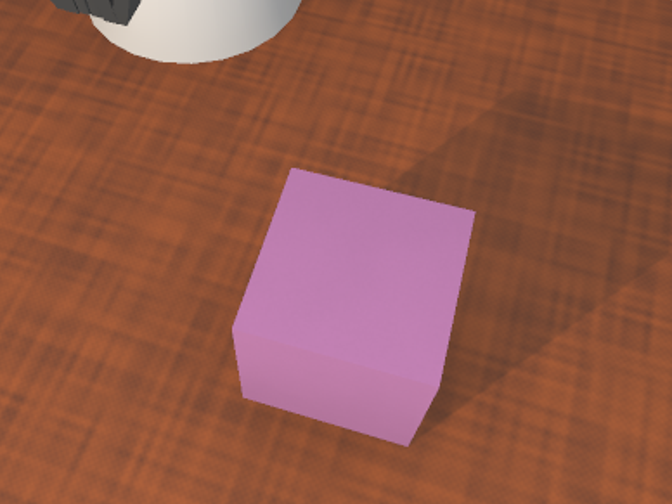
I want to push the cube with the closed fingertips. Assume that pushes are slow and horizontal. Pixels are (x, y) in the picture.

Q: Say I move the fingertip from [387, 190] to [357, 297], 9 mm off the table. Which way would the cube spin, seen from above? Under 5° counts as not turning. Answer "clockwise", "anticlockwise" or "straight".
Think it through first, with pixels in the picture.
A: In the picture, it goes mostly down.
The center of mass is at [351, 310]. Projected to the push's height, it's at [347, 331].
The push's line passes through the center of mass.
Pushing down, through the center of mass, slides it with almost no turn.
Answer: straight
